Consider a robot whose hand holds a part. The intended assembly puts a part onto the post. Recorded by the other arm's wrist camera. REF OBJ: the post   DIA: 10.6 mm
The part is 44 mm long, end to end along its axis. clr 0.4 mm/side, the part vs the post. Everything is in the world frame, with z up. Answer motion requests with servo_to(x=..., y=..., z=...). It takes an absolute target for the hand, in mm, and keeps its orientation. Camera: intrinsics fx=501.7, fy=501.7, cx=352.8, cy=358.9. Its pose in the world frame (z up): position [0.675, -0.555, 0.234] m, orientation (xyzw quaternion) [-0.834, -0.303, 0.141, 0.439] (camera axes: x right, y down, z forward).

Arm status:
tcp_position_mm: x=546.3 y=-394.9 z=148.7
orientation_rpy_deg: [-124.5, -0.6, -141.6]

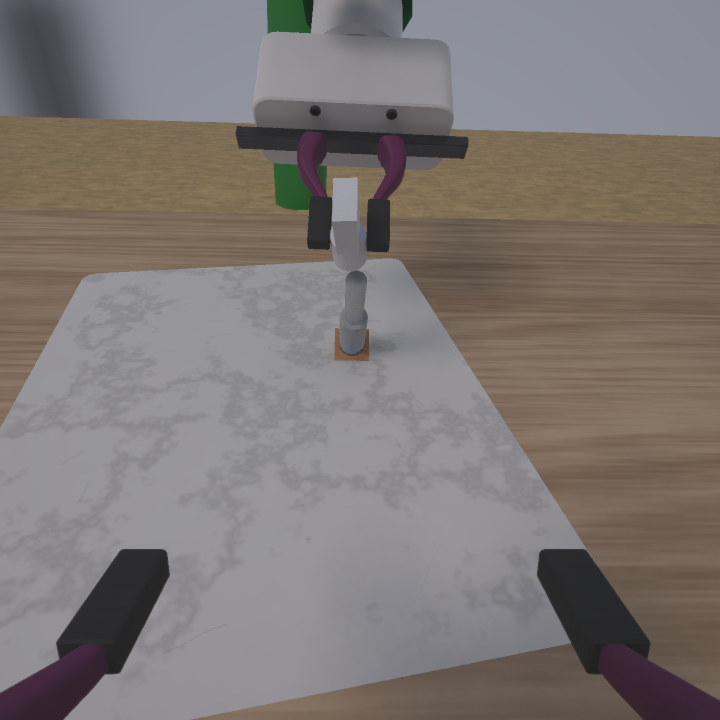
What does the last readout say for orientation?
[-124.5, -0.6, -141.6]
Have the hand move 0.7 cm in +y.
servo_to(x=546.3, y=-387.9, z=148.7)
